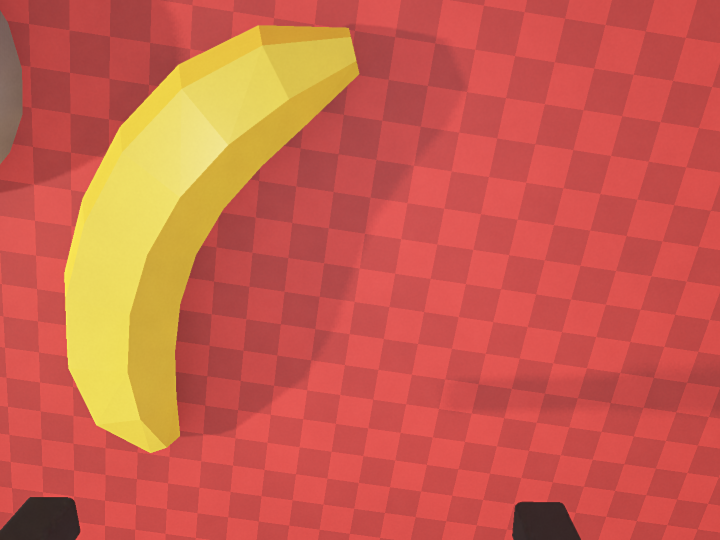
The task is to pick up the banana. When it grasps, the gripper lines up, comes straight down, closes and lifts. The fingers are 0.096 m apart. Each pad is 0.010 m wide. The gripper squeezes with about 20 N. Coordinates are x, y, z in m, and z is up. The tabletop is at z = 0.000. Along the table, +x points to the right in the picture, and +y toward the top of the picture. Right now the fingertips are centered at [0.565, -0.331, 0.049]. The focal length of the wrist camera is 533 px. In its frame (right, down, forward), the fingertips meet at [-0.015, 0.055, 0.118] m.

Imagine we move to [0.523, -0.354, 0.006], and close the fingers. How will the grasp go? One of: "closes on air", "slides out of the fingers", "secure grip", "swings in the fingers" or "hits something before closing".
closes on air
